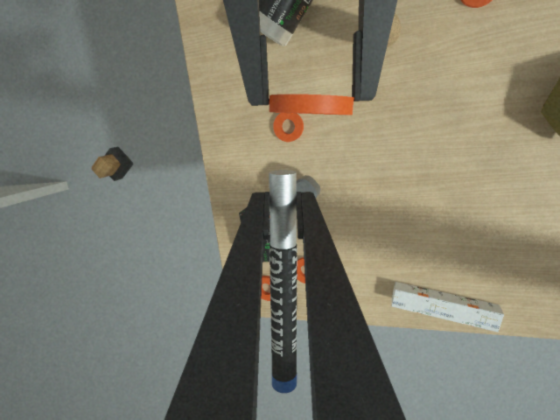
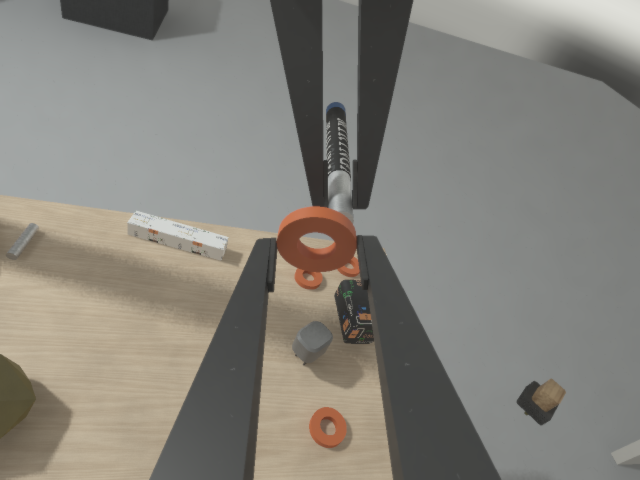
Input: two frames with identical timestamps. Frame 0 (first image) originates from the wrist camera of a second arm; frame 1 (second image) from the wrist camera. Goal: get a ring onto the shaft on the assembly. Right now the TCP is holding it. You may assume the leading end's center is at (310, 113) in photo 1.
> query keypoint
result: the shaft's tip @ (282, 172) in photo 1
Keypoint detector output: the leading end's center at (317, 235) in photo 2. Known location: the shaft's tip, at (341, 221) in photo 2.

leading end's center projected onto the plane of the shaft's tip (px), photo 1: (309, 179)
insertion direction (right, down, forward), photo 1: [0.01, 0.96, 0.29]
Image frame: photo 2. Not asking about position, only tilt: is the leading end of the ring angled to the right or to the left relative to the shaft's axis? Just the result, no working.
right
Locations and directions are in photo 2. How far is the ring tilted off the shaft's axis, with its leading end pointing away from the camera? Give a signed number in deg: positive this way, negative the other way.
-2
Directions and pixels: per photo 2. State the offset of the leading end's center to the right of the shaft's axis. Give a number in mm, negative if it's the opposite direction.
-11.7
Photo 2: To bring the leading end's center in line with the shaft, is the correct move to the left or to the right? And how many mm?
right, 11.7 mm
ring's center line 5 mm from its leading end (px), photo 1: (311, 101)
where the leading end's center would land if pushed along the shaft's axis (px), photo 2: (317, 197)
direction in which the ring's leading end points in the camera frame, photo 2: [0.05, -0.71, 0.70]
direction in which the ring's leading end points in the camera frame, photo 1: [-0.03, 0.97, 0.25]
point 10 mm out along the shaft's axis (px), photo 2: (341, 234)
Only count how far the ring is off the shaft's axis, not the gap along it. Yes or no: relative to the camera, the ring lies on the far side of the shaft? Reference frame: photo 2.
No
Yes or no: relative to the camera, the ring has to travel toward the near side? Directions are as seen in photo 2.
No
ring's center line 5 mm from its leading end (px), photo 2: (316, 243)
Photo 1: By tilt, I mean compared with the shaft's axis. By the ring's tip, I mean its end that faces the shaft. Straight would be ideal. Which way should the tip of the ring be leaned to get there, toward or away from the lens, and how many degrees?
Away from the lens, 2°
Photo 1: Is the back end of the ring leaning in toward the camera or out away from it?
away
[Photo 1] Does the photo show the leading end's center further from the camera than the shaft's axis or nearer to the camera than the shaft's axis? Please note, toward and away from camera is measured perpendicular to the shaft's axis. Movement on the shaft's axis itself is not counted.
nearer
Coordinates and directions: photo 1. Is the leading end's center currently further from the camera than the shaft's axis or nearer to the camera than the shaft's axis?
nearer
